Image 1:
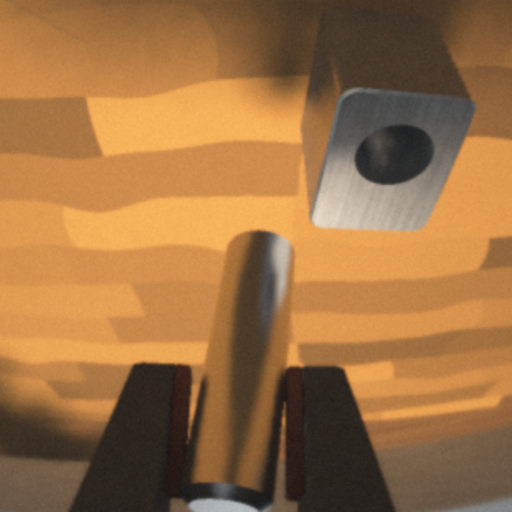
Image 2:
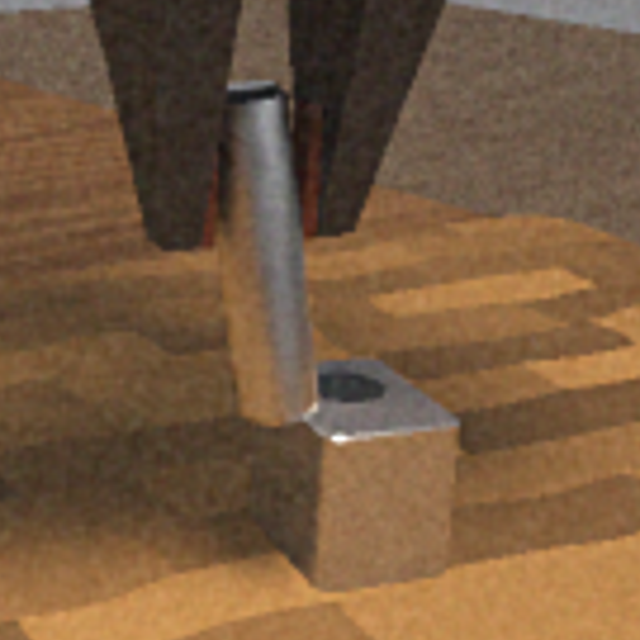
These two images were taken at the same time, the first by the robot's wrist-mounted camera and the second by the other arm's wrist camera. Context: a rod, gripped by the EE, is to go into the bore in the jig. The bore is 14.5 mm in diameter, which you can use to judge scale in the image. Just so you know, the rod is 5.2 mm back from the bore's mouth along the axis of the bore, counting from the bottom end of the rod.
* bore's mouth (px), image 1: (394, 156)
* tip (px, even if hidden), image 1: (261, 248)
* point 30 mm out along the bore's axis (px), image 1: (429, 302)
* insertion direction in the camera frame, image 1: [0.05, -0.67, 0.74]
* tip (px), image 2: (278, 415)
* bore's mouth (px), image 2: (345, 387)
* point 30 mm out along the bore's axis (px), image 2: (355, 218)
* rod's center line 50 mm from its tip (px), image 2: (244, 93)
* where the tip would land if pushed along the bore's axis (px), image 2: (277, 446)
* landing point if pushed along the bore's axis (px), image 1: (261, 227)
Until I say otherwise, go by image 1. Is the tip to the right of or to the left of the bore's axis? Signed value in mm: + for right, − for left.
-26.3
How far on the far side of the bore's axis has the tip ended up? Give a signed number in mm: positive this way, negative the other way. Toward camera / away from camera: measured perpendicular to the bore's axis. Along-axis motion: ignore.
14.6
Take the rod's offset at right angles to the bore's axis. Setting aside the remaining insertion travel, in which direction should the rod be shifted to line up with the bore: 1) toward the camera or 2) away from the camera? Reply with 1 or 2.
1
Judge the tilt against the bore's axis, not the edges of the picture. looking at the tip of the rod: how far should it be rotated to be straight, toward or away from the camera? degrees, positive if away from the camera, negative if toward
-8°
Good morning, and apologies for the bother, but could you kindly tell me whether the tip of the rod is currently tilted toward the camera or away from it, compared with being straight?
Away
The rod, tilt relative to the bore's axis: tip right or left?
right
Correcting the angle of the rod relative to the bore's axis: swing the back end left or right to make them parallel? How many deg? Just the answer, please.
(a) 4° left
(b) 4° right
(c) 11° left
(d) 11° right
b
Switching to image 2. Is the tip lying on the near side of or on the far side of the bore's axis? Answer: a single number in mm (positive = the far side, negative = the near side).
-28.1
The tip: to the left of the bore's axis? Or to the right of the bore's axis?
left
